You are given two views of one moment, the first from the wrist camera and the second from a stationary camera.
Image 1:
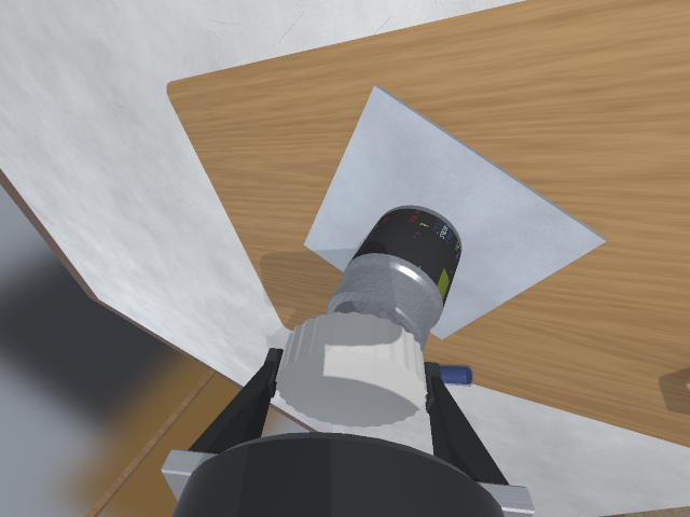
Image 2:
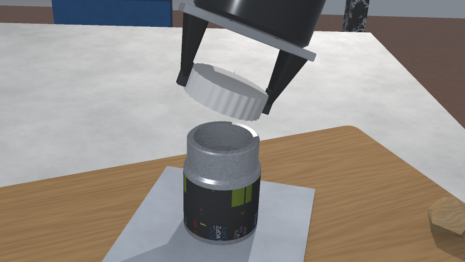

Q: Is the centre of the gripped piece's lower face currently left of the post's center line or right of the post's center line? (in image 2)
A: Left

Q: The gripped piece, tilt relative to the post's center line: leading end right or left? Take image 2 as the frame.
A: Left

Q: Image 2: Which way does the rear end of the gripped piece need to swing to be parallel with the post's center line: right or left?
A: Left

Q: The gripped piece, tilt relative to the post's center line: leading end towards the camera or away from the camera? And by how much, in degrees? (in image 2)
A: Towards, 8°

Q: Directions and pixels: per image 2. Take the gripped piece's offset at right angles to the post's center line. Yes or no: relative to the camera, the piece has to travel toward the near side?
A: Yes

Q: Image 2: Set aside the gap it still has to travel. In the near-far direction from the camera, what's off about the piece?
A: It's too far from the camera.

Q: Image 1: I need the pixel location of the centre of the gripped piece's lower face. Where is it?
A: (352, 356)

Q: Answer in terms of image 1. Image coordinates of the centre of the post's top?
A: (371, 331)

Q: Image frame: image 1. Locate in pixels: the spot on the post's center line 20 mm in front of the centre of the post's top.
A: (354, 366)

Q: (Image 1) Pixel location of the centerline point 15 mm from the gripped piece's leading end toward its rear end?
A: (350, 391)

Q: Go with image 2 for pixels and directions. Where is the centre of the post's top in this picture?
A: (223, 136)

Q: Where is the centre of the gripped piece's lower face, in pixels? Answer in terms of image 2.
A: (221, 101)

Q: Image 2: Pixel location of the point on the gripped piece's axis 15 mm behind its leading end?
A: (229, 82)

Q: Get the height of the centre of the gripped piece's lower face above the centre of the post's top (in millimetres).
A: 21.7 mm

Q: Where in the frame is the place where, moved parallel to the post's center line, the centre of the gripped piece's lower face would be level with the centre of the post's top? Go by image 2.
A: (220, 129)

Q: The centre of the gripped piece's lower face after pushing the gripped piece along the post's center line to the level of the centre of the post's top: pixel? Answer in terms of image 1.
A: (372, 318)

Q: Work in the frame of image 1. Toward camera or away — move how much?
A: 10.5 mm away from the camera.

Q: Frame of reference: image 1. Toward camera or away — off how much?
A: 10.5 mm toward the camera.
